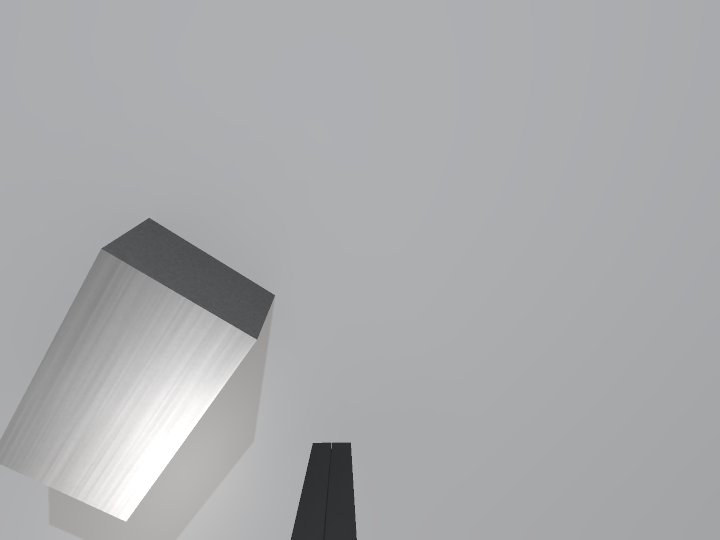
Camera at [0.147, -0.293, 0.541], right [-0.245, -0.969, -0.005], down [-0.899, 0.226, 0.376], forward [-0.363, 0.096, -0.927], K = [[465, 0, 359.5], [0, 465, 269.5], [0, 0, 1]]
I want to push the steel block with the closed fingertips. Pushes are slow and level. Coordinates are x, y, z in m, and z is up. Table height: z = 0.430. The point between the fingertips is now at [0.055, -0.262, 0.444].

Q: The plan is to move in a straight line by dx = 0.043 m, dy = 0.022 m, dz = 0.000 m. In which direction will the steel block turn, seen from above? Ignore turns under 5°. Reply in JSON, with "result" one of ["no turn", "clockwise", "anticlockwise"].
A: {"result": "anticlockwise"}
